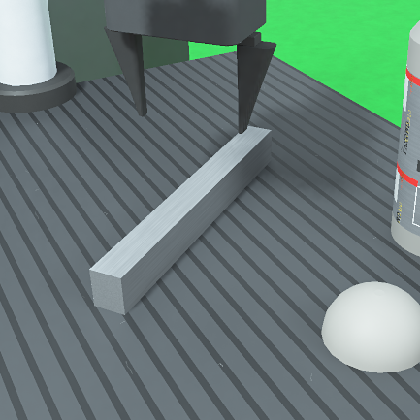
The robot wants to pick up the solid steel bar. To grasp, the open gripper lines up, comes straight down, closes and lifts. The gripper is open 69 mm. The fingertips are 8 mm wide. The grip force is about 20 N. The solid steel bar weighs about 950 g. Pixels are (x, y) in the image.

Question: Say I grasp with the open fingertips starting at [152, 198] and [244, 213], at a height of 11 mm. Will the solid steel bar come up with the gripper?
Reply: Yes
